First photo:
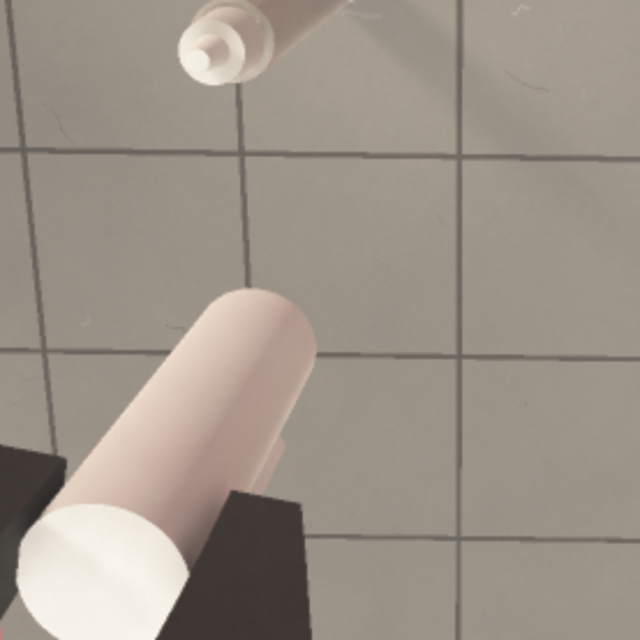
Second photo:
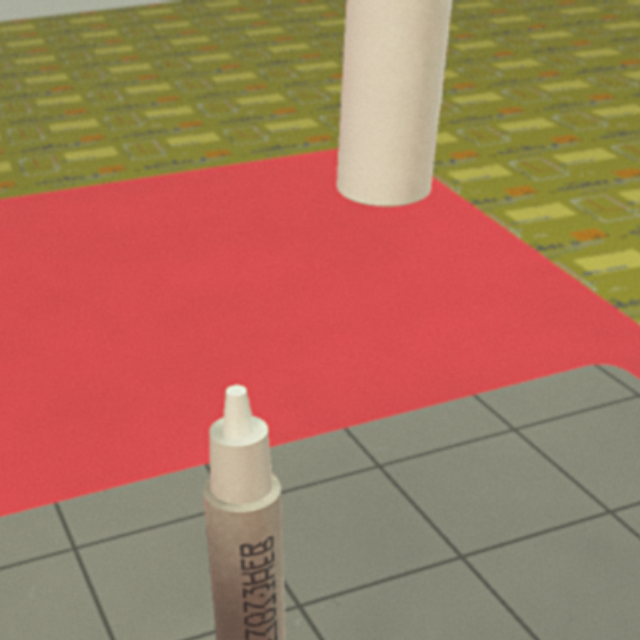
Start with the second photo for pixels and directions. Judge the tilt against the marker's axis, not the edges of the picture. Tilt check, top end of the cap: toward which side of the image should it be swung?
Left

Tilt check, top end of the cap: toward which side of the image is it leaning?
Right

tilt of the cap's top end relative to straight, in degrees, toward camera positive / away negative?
+2°

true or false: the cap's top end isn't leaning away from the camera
true

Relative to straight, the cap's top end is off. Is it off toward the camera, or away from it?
toward

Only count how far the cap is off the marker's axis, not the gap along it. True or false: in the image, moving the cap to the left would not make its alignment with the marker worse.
True

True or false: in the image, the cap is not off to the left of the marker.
True

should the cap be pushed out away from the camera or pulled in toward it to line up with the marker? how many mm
pulled in toward the camera, 22 mm

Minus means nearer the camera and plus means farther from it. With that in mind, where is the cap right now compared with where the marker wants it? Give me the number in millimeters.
+22 mm

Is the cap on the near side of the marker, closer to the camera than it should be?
No
